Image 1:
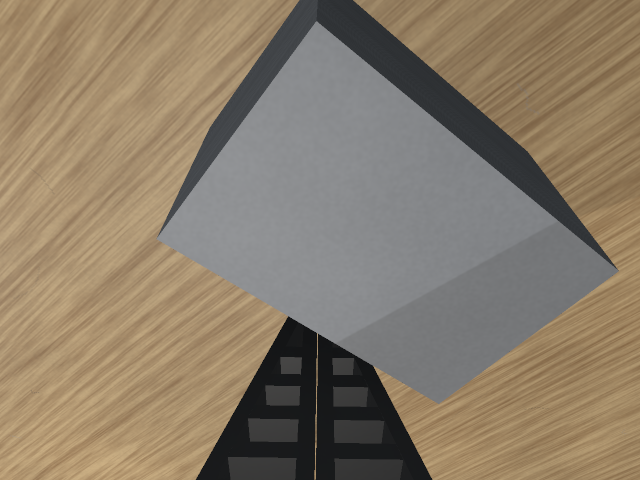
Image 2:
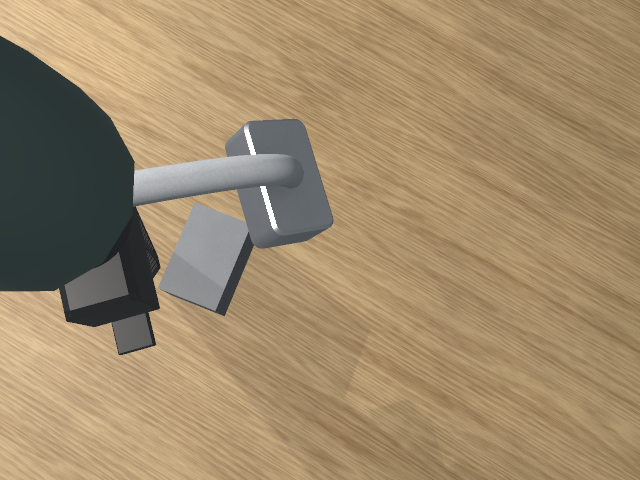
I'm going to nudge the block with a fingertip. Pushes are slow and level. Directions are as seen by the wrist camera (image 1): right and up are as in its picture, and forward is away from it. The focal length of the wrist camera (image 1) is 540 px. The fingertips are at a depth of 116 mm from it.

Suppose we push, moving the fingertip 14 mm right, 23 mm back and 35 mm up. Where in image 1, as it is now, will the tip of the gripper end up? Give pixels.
(398, 132)

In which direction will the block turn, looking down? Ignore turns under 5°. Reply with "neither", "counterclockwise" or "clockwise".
counterclockwise
